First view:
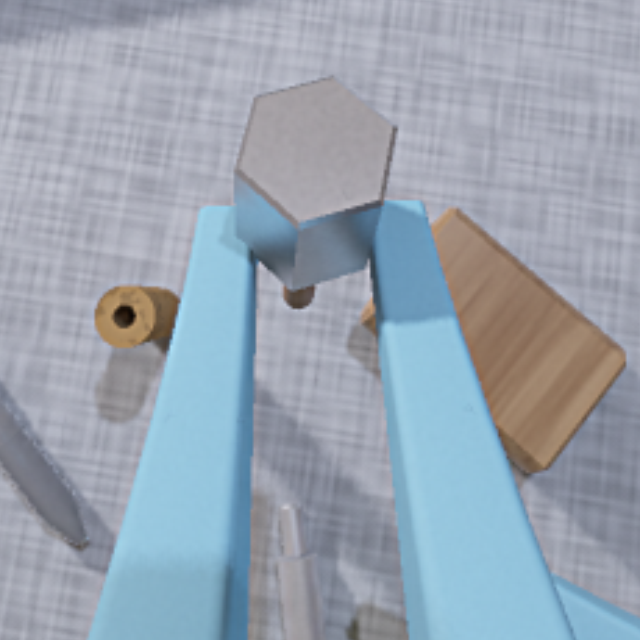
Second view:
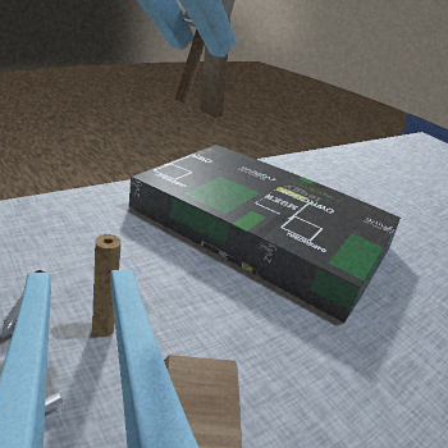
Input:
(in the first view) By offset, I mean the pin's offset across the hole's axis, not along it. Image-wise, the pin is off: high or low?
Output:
High

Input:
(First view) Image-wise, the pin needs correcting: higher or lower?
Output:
Lower

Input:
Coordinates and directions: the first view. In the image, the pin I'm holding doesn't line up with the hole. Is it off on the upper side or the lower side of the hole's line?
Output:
upper

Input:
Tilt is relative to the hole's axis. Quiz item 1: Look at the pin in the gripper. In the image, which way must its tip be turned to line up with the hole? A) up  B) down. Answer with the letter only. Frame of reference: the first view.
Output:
A

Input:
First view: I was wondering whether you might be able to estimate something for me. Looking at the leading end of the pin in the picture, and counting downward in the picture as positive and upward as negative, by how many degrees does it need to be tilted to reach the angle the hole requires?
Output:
-17°

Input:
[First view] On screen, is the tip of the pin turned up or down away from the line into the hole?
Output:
down

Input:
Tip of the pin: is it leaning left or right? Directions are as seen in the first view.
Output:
Left.

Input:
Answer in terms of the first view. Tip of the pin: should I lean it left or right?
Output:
Right.

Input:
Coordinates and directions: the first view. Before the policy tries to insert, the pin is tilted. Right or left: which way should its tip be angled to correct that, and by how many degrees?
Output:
Right, 2 degrees

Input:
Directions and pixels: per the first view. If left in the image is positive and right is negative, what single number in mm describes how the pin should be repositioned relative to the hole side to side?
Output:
+33 mm
